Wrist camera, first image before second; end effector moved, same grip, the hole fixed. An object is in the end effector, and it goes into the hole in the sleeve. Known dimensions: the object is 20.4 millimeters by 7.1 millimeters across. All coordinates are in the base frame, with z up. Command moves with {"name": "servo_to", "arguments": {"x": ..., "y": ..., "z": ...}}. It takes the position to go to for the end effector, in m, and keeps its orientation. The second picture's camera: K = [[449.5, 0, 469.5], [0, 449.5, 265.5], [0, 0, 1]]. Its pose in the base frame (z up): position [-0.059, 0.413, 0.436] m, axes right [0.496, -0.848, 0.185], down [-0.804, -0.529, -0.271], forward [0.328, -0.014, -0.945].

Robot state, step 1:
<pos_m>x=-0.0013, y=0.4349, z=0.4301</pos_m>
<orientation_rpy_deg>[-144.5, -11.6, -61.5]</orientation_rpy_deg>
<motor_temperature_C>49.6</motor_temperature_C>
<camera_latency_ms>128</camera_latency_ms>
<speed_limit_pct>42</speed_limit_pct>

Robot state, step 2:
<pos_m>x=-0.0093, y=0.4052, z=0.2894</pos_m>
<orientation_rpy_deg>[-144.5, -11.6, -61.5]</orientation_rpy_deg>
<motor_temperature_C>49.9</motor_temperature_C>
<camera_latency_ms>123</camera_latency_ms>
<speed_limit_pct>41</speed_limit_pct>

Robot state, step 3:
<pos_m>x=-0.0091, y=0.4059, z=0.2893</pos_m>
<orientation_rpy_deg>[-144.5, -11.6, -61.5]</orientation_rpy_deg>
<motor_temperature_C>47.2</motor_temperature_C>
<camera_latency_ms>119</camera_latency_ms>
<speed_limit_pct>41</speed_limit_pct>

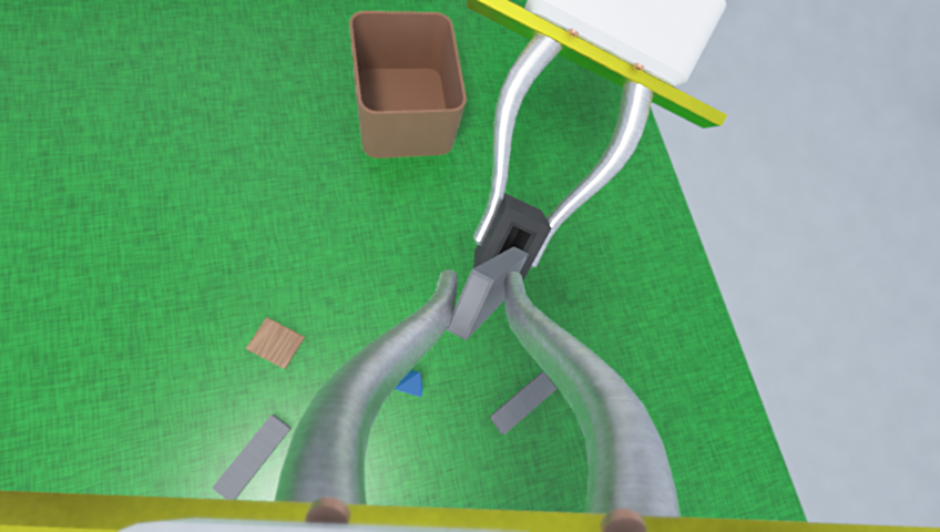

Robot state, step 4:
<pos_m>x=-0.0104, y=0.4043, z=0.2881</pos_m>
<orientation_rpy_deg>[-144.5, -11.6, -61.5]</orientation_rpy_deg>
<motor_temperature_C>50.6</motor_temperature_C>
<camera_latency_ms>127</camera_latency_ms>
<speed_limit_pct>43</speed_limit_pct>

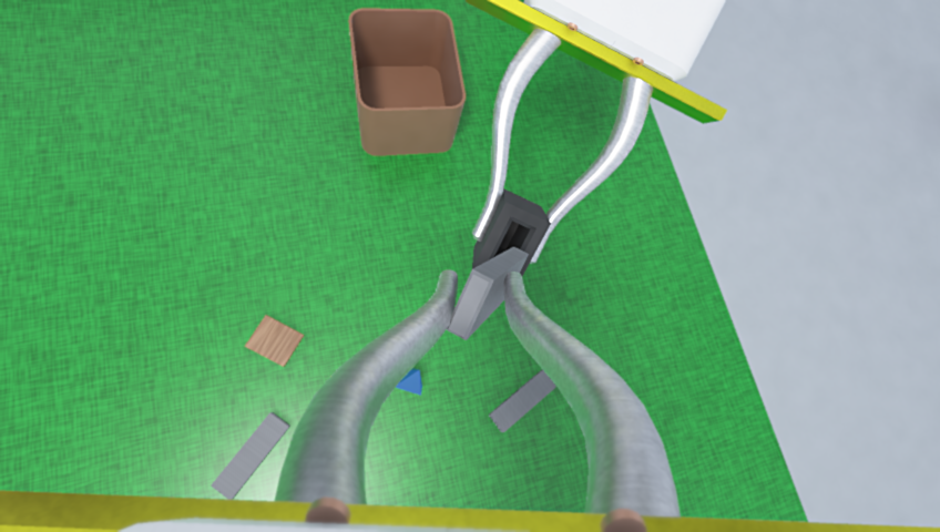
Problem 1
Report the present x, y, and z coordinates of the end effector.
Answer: x=-0.0104, y=0.4043, z=0.2881

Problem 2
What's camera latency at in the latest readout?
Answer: 127 ms

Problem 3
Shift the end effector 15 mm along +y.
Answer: {"name": "servo_to", "arguments": {"x": -0.0104, "y": 0.4193, "z": 0.2881}}

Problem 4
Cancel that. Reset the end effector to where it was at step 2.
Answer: {"name": "servo_to", "arguments": {"x": -0.0093, "y": 0.4052, "z": 0.2894}}
